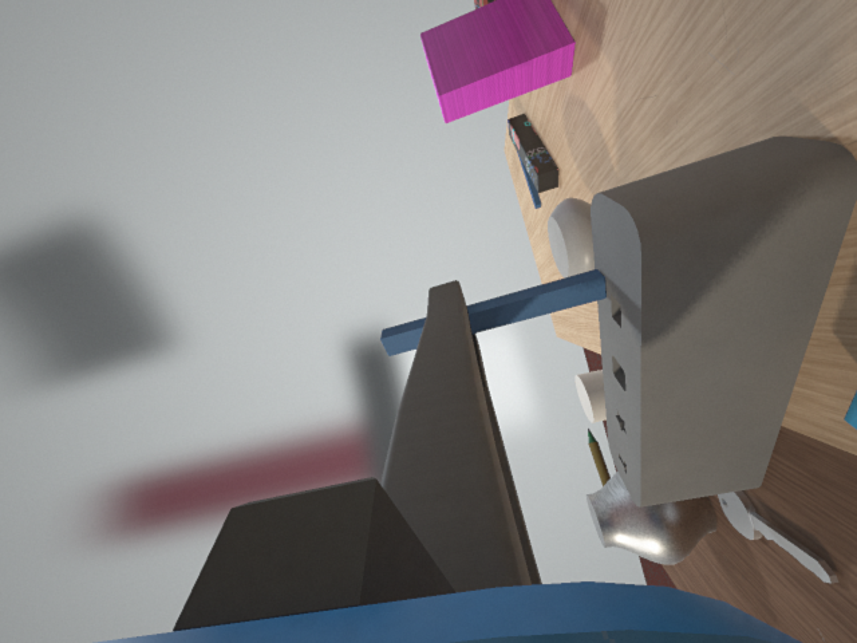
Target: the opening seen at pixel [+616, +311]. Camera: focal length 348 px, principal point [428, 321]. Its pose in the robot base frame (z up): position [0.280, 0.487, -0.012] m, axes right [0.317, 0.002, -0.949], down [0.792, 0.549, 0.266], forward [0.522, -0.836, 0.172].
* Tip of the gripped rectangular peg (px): [602, 283]
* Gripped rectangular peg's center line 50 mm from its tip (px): [448, 325]
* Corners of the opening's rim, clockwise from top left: [610, 293], [620, 305], [621, 328], [611, 317]
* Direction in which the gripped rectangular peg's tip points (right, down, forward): [0.95, -0.27, -0.17]
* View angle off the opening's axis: 72 deg
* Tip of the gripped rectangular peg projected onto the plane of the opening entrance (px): [603, 283]
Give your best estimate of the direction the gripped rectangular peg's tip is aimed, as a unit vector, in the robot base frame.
[0.00, 0.00, -1.00]
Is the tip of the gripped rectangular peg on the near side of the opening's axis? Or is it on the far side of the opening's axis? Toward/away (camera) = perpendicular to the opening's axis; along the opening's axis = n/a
Far side
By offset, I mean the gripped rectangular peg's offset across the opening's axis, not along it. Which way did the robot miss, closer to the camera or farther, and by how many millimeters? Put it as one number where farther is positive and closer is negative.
+3.8 mm
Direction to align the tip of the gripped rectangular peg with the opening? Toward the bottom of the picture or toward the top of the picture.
Down
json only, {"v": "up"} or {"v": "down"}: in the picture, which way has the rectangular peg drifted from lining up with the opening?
{"v": "up"}
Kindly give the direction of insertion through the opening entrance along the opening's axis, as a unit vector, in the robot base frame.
[0.00, 0.00, -1.00]
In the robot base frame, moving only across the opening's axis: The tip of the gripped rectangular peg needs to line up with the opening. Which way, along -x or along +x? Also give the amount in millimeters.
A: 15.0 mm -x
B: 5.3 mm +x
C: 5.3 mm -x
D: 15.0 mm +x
B
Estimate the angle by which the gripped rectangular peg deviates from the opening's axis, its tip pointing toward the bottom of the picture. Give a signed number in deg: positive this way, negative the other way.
0
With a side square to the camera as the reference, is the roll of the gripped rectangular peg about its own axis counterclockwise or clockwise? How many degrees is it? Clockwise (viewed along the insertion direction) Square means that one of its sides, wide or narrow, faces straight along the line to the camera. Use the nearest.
Clockwise, 33 deg
